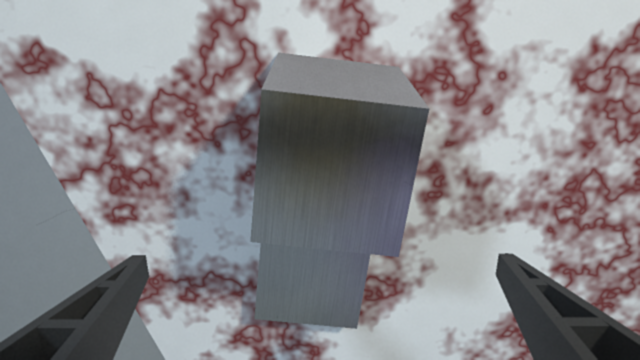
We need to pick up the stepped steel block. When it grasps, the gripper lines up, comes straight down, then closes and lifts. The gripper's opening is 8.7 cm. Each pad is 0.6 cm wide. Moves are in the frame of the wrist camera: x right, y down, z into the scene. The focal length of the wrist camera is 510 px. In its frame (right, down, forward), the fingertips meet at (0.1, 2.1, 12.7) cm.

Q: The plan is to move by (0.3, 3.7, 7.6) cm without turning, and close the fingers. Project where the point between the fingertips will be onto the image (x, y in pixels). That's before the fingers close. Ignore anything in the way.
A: (329, 325)

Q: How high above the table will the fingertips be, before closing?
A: 1.8 cm

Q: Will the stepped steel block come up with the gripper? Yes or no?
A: No

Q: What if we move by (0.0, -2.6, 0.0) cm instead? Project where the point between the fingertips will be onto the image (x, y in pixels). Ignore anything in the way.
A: (322, 159)

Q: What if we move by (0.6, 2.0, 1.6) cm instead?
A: (343, 327)

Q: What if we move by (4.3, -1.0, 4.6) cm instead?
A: (448, 214)

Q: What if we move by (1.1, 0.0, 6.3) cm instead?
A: (350, 236)
